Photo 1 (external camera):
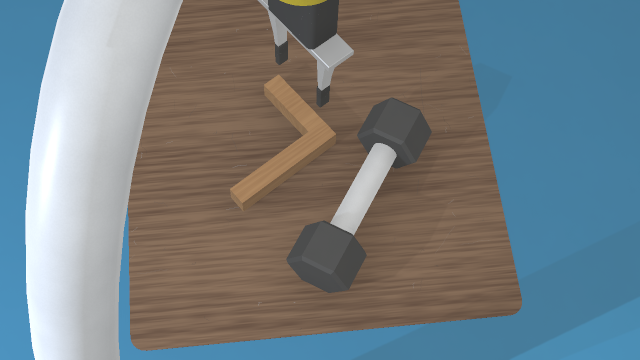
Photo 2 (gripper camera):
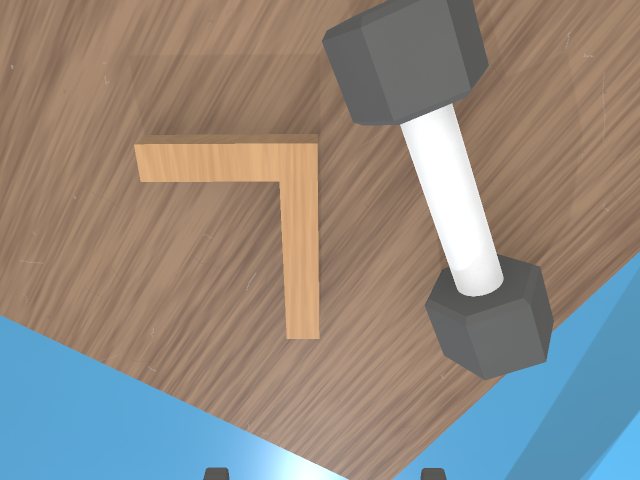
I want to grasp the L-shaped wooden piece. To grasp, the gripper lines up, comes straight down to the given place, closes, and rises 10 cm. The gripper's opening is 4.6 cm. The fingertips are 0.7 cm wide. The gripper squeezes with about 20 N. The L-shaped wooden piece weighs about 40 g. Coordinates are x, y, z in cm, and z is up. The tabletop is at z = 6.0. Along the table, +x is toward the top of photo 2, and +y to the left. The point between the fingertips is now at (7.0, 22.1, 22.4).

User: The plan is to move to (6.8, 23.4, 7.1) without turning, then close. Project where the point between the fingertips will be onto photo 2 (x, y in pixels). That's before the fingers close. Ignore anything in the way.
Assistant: (301, 227)

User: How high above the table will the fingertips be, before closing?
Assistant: 1.1 cm

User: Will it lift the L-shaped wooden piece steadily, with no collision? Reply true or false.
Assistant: true

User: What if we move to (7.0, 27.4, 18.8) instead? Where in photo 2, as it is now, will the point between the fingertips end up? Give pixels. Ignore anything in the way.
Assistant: (154, 378)

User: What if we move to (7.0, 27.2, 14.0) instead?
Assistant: (198, 294)

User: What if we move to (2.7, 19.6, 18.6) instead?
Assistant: (395, 466)

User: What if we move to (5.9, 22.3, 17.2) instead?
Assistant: (320, 371)

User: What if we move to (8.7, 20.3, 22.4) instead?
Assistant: (404, 428)

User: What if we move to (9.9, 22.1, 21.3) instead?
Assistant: (325, 357)

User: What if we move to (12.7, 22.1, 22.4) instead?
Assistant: (326, 275)
